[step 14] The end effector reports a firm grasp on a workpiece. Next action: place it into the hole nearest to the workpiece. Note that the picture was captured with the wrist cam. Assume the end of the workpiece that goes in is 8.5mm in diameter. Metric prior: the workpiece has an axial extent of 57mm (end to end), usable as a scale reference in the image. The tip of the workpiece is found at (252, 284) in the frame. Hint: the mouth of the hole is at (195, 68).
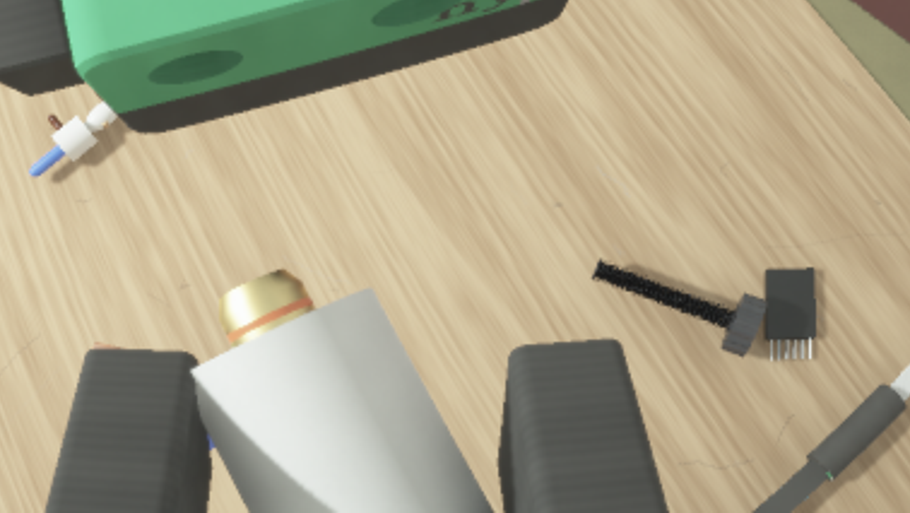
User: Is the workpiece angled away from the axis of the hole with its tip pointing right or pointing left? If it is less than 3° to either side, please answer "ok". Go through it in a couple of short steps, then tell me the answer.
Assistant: Tip at (252, 284)
20 mm back along its center line: (349, 473)
If it were straight, that would be at (308, 488)
The difference has a component of 44.2 px right
At about 11.09 px/mm, that's 44.2 / 11.09 = 4.0 mm
Its rear end leans asin(4.0 / 20) = 12° that way, so its tip points left
Final answer: Left
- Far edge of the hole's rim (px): (198, 80)
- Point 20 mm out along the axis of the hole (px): (245, 264)
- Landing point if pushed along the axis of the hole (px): (197, 67)
